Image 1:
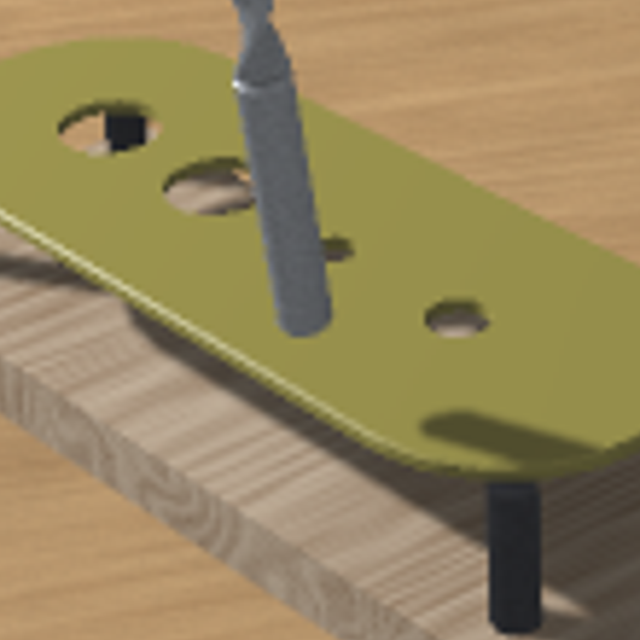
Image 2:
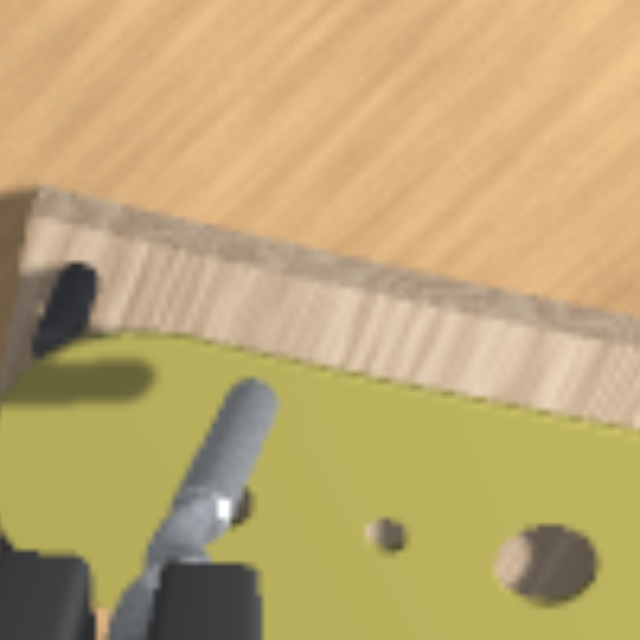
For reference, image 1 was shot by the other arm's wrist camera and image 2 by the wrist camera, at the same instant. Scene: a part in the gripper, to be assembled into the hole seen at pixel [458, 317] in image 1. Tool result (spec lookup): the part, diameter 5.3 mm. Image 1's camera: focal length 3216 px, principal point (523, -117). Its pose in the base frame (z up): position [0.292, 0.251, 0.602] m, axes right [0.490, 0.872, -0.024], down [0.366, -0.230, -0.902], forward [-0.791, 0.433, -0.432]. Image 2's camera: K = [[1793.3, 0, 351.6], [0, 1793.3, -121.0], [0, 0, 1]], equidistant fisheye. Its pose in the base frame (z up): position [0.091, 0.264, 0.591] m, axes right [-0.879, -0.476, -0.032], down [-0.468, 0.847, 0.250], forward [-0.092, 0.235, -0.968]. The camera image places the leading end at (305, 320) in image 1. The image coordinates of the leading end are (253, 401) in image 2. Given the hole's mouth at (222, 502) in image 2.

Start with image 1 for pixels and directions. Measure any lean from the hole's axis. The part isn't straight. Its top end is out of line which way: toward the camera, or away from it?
toward
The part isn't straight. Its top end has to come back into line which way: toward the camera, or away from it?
away
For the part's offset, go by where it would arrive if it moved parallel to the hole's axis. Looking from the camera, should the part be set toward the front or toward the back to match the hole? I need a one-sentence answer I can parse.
It should be set toward the back.
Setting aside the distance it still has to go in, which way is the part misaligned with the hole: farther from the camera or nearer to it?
Nearer
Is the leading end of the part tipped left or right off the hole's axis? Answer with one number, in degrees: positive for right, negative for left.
4
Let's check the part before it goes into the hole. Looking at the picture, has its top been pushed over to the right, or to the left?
Left
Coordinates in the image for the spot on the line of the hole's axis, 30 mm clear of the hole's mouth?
(448, 49)
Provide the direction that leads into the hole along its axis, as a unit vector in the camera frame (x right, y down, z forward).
[0.02, 0.90, 0.43]
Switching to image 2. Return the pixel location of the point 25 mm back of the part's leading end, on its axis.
(210, 491)
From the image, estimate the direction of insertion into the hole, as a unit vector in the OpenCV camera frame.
[0.03, -0.25, 0.97]
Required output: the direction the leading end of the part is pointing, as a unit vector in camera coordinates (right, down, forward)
[0.10, -0.04, 0.99]
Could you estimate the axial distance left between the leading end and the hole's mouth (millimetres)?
8.8
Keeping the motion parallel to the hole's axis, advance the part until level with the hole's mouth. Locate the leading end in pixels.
(259, 358)
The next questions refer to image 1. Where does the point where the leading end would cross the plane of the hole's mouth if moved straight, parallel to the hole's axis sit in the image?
(310, 398)
